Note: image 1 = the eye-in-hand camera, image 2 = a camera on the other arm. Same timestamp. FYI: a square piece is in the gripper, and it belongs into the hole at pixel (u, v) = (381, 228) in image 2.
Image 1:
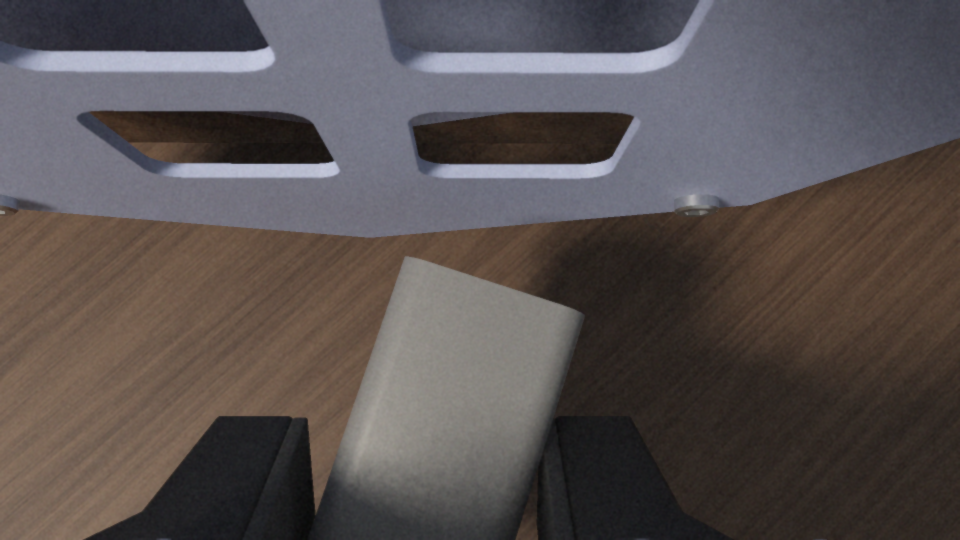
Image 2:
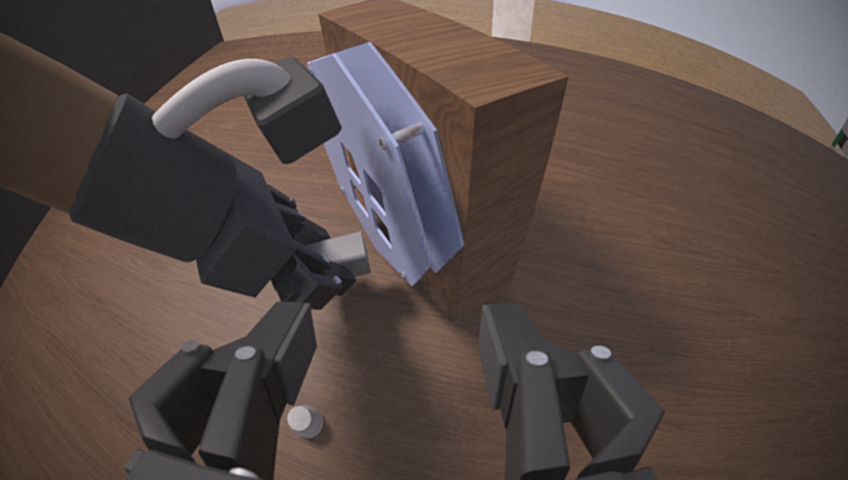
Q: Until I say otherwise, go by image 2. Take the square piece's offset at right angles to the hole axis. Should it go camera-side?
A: Yes.
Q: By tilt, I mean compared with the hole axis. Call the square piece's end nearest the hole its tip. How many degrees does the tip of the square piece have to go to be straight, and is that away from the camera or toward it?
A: 12.0°, away from the camera
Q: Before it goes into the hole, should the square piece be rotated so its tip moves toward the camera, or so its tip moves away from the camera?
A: It should be rotated so its tip moves away from the camera.
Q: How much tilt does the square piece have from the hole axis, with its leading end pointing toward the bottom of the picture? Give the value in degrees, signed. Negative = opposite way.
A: 13.7
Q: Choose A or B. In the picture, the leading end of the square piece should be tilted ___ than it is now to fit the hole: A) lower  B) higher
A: B
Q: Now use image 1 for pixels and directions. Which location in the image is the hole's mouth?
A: (519, 149)
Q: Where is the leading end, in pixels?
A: (493, 294)
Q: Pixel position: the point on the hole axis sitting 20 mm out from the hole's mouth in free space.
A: (521, 346)
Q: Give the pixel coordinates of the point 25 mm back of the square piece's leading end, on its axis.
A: (426, 497)
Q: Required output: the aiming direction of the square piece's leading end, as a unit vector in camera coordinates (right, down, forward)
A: [0.31, -0.94, 0.14]
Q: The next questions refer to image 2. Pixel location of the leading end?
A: (366, 252)
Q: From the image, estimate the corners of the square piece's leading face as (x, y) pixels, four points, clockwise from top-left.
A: (360, 229), (366, 248), (371, 274), (365, 256)
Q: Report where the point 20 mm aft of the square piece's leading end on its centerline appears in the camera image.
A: (335, 259)
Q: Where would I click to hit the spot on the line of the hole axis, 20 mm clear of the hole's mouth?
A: (351, 243)
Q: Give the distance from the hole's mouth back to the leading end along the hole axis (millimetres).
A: 12.5 mm
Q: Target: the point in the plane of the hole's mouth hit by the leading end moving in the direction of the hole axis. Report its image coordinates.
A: (383, 243)
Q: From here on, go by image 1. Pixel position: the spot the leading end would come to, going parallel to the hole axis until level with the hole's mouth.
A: (493, 193)
